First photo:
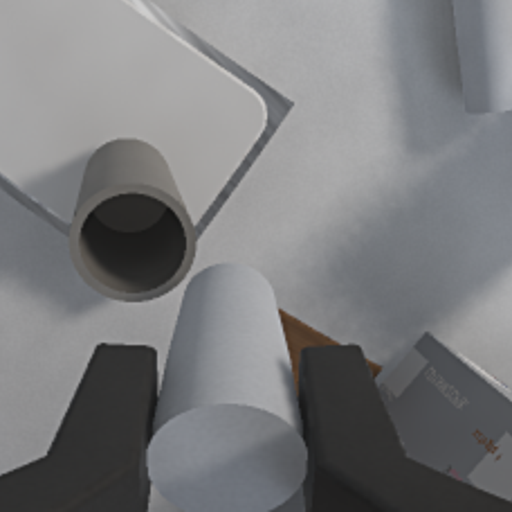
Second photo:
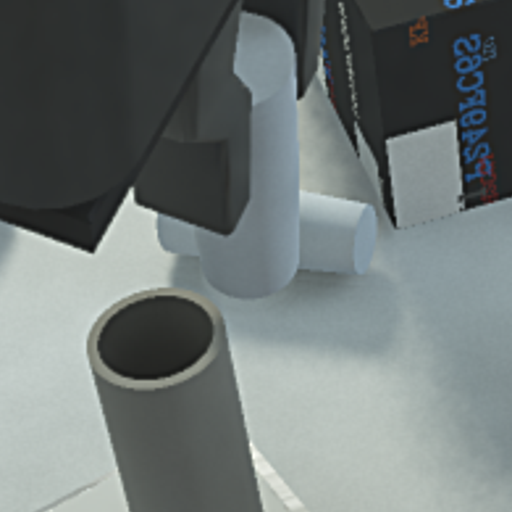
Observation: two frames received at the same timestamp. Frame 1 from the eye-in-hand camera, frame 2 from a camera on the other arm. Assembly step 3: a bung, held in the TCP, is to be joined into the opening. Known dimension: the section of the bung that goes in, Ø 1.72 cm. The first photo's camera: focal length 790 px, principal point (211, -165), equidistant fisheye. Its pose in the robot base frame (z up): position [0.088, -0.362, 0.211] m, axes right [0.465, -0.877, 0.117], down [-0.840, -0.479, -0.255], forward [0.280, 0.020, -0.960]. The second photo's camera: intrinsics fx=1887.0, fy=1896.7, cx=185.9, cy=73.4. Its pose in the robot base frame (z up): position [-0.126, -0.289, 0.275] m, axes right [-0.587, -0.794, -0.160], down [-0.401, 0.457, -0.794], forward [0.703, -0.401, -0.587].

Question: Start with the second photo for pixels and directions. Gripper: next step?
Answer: Swing the bung's rear end 2.2 degrees left and 11.2 degrees away from the camera, pivoting on its tip. Move the bung 16.3 mm left and 7.6 mm toward the camera. Then slide it straight in.
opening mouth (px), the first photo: (132, 243)
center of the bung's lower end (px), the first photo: (228, 302)
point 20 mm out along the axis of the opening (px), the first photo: (135, 278)
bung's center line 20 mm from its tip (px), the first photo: (228, 363)
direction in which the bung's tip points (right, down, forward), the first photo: [0.02, 0.12, 0.99]
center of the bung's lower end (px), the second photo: (250, 259)
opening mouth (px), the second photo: (155, 337)
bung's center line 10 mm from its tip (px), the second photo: (245, 217)
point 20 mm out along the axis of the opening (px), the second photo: (131, 236)
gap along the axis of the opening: 4.3 mm
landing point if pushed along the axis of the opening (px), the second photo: (254, 280)
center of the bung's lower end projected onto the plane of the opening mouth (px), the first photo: (225, 294)
